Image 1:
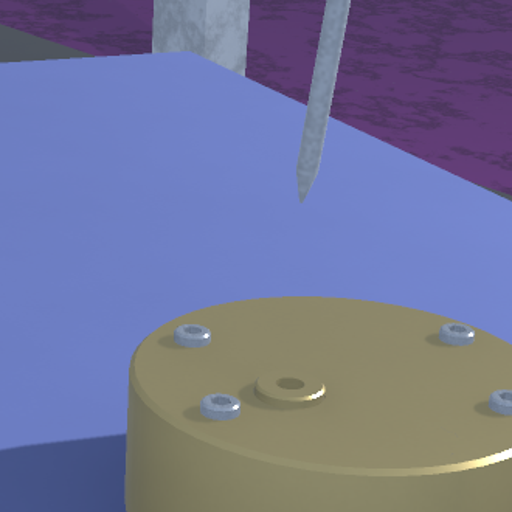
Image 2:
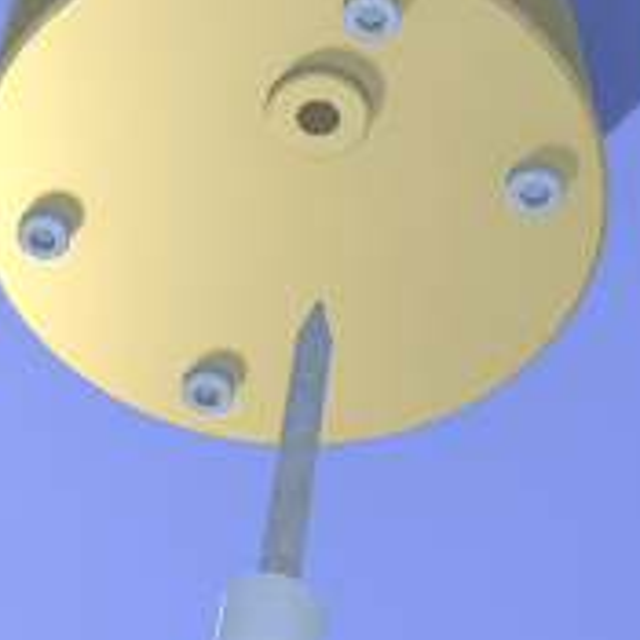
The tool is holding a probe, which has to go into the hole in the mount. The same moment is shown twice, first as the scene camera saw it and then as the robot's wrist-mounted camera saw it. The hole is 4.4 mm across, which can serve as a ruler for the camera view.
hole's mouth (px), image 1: (290, 383)
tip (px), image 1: (301, 202)
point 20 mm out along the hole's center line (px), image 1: (301, 255)
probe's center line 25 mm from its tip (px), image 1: (334, 24)
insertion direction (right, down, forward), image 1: [-0.08, 0.88, 0.47]
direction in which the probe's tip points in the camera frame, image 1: [-0.17, 0.85, 0.50]
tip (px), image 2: (319, 302)
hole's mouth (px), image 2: (318, 117)
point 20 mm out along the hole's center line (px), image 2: (318, 251)
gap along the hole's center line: 28.0 mm
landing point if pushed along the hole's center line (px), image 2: (319, 107)
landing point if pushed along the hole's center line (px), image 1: (285, 386)

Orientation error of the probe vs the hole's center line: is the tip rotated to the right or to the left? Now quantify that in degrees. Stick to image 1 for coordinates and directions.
left, 5°

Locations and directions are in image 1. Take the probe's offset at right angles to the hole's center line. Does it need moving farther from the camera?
Yes.

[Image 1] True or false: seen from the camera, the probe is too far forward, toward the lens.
True

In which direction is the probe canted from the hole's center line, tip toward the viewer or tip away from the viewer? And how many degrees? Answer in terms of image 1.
away, 3°

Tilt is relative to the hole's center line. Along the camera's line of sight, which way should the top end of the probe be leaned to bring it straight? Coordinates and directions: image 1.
Away from the camera

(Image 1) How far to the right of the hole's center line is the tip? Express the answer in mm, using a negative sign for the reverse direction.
-0.6

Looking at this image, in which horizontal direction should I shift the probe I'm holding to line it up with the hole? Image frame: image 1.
To the right.
